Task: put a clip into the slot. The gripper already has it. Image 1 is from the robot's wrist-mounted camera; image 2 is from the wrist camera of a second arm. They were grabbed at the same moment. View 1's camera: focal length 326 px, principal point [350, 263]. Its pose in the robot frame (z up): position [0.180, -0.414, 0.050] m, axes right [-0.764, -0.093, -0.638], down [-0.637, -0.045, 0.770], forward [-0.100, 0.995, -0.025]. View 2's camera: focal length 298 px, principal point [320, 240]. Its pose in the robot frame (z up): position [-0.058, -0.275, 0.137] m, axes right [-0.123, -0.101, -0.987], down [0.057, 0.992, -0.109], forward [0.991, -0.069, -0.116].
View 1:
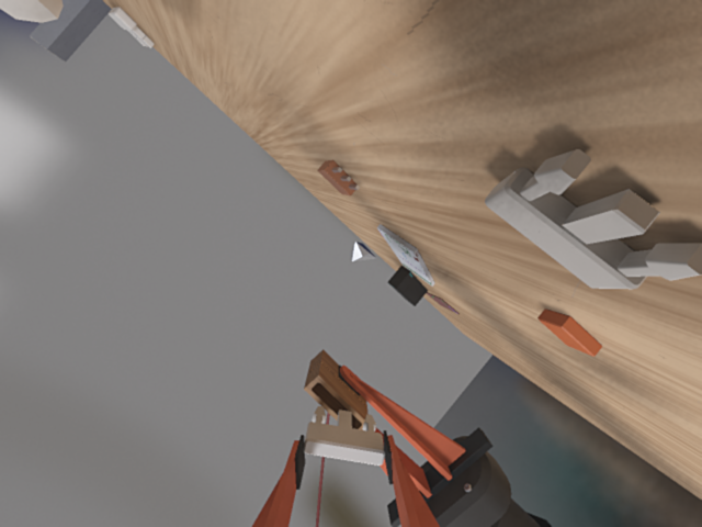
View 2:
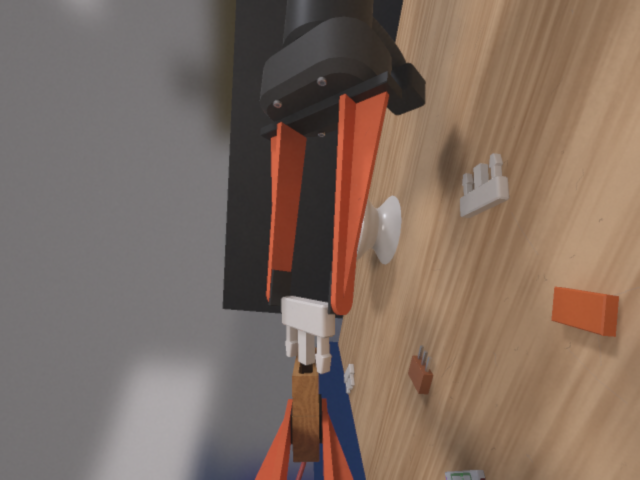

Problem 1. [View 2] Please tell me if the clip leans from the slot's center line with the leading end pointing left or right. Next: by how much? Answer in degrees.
0.0°
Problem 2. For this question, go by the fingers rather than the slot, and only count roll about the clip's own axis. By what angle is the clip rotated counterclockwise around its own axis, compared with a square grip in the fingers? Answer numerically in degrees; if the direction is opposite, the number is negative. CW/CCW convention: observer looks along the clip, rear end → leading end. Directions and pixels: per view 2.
-13.7
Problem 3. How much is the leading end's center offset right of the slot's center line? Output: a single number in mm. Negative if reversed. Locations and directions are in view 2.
-0.1
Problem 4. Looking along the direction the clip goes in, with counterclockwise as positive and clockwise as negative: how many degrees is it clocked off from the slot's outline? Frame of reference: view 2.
35.5°
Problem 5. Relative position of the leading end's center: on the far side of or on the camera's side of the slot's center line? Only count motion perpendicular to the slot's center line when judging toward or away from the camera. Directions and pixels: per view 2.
Camera's side
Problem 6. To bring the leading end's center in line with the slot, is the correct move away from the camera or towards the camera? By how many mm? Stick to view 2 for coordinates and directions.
6.4 mm away
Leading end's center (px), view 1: [344, 414]
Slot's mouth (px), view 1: [336, 407]
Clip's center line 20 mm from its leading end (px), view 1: [344, 436]
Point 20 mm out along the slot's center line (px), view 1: [336, 427]
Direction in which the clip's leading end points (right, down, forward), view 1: [-0.02, -0.13, 0.99]
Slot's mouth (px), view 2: [306, 359]
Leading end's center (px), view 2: [306, 362]
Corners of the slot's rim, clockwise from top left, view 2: [302, 349], [313, 348], [312, 373], [298, 373]
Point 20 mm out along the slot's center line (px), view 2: [306, 323]
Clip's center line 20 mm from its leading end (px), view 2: [306, 324]
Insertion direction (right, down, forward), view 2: [0.01, 1.00, -0.06]
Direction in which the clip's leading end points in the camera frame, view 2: [0.01, 1.00, -0.06]
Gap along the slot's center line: 0.6 mm
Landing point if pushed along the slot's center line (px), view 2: [306, 364]
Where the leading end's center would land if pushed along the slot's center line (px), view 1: [344, 413]
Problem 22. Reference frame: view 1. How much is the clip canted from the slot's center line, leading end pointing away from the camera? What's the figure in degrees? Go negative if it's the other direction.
0.0
